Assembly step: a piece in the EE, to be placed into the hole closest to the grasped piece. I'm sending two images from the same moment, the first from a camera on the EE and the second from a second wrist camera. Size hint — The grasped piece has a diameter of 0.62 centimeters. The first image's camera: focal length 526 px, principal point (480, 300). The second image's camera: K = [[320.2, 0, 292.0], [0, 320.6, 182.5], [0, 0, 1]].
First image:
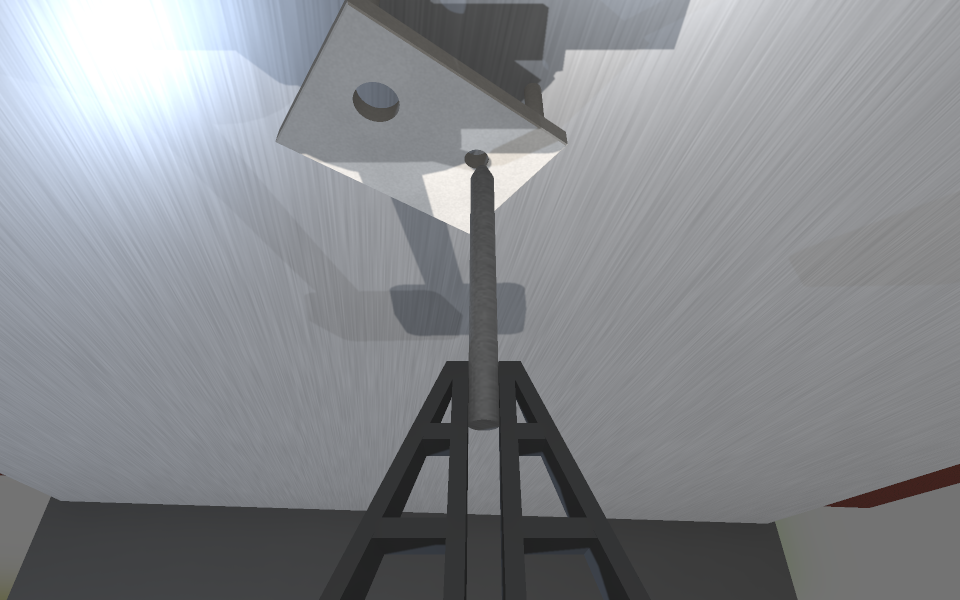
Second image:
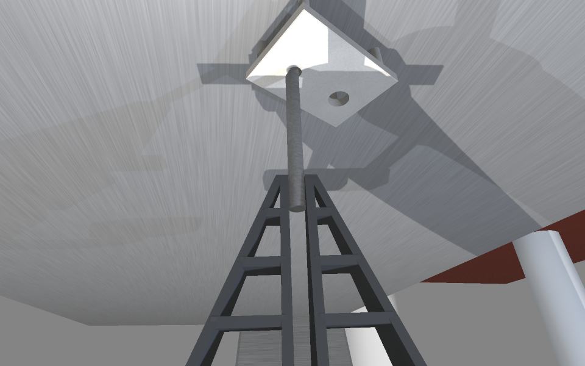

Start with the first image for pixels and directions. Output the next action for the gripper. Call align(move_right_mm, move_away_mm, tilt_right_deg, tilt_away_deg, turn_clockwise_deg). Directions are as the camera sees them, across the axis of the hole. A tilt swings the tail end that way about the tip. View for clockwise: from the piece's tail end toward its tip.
align(-1.5, -1.9, 0, 0, 0)
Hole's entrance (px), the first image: (476, 159)
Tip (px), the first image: (482, 169)
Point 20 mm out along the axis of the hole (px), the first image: (476, 214)
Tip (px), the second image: (291, 71)
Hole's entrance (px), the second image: (294, 72)
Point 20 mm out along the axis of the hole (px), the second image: (296, 103)
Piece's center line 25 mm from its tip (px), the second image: (293, 111)
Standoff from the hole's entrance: 1.8 mm
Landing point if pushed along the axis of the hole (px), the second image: (291, 69)
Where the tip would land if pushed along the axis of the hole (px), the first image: (482, 164)
